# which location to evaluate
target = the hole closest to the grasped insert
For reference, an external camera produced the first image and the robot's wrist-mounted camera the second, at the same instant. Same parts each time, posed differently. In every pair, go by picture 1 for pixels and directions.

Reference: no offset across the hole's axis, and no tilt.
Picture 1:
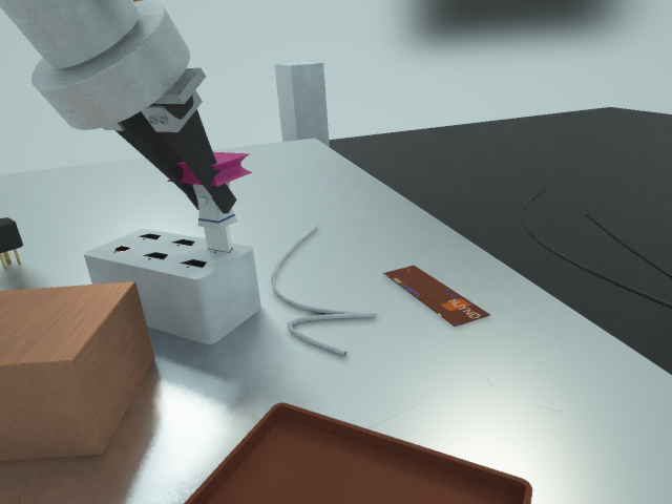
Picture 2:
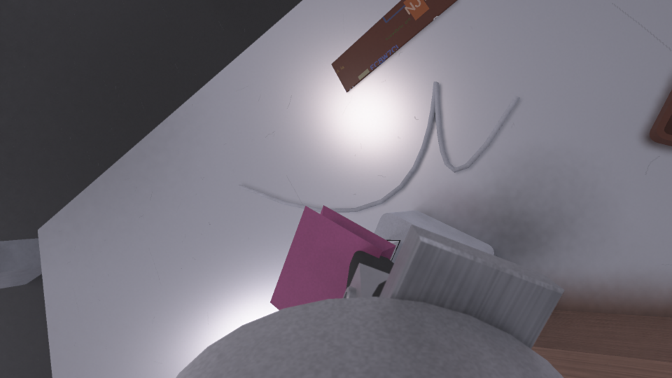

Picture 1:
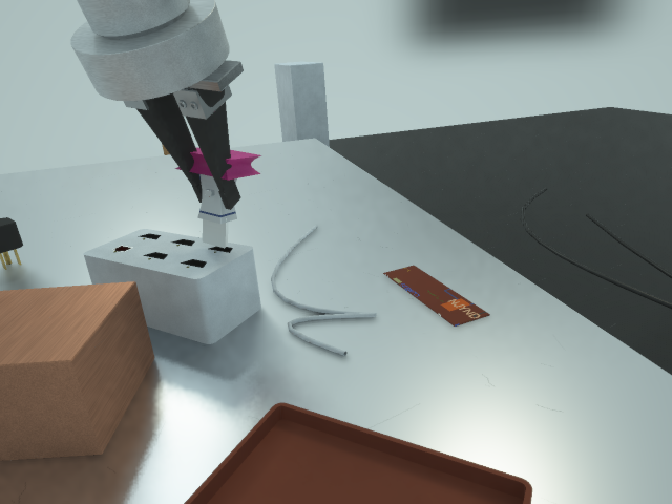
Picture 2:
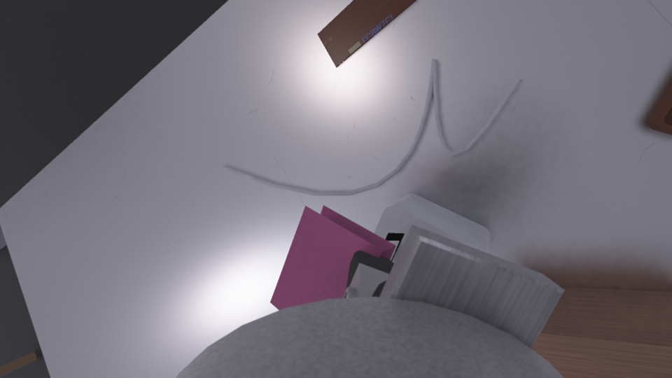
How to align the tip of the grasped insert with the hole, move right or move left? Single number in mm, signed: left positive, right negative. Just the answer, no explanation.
-2.9
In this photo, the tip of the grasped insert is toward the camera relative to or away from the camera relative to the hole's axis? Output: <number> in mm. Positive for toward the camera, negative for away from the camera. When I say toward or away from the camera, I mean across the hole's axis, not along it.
-2.6
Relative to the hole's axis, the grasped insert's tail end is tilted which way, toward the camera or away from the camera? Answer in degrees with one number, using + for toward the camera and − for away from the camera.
-1
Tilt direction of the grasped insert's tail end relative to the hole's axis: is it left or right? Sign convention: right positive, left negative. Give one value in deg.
10
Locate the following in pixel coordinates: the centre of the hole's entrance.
(222, 248)
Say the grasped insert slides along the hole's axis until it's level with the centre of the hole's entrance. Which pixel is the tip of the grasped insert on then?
(217, 248)

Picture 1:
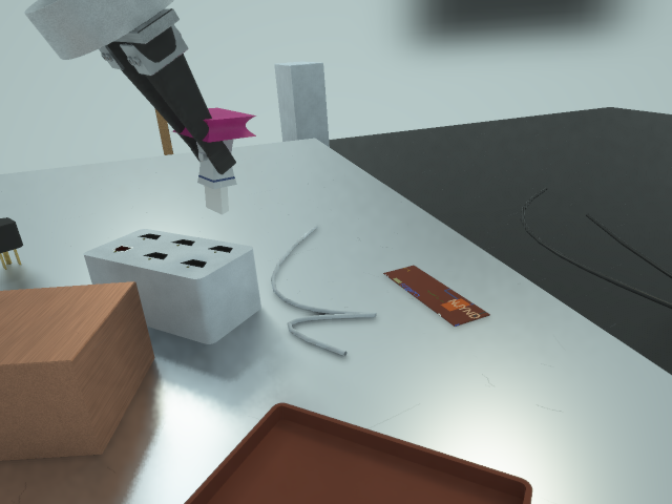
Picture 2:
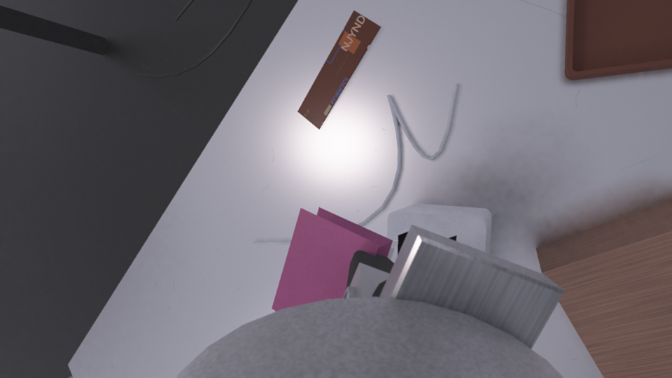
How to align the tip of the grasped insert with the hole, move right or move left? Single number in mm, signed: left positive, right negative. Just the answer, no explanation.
2.2
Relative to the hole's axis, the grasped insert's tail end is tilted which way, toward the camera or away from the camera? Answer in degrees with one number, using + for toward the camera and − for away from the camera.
2
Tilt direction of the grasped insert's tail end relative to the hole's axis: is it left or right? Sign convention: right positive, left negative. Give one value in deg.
5
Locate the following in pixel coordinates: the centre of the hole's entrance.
(222, 248)
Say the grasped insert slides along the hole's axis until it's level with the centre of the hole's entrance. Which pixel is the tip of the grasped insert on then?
(225, 248)

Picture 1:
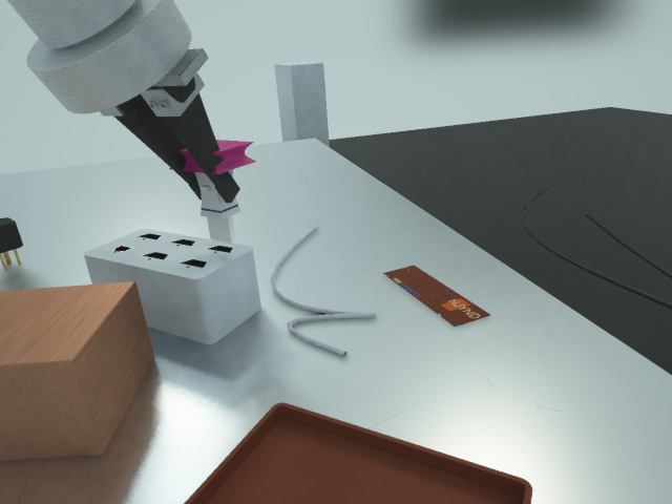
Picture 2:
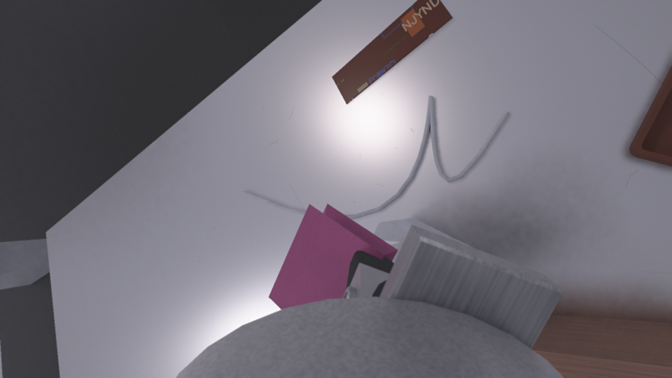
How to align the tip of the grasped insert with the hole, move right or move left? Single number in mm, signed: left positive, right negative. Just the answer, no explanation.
3.1
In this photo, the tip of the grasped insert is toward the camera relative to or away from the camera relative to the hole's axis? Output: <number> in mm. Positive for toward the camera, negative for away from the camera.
8.0
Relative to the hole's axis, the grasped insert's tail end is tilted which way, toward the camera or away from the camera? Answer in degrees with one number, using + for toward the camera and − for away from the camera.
0
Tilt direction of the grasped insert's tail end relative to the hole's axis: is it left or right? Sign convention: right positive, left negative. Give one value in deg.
0
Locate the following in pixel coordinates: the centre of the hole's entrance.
(222, 248)
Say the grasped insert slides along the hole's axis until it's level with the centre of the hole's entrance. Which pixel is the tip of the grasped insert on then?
(227, 252)
